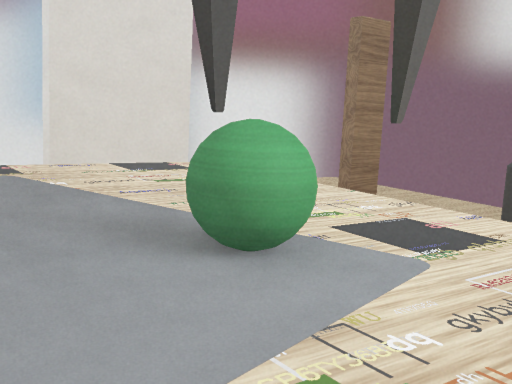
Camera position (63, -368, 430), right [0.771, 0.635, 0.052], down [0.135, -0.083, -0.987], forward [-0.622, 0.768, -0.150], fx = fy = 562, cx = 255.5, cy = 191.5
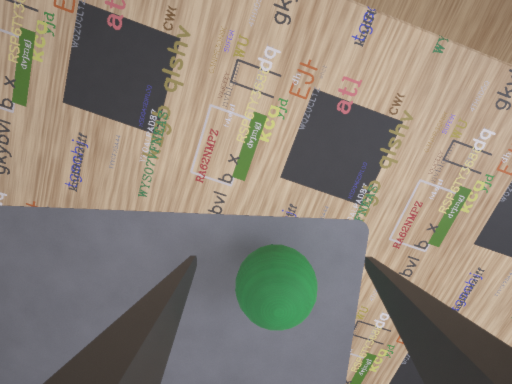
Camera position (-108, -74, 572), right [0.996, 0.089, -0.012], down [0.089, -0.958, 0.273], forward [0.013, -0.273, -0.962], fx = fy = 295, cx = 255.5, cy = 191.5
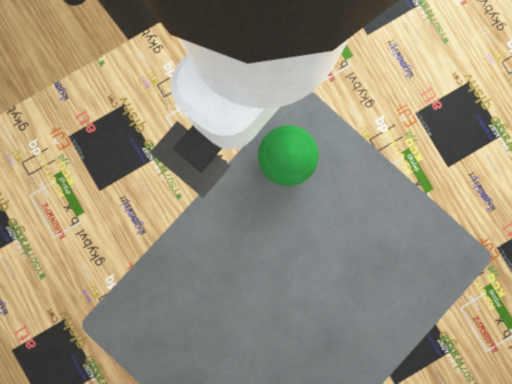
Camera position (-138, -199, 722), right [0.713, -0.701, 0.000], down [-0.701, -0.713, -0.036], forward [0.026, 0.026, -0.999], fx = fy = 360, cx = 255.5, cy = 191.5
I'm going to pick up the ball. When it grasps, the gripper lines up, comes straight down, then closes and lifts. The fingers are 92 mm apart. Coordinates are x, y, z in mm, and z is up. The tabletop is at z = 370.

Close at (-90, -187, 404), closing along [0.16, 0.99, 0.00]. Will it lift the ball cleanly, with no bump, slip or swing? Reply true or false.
true

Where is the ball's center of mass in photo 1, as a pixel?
(251, 185)
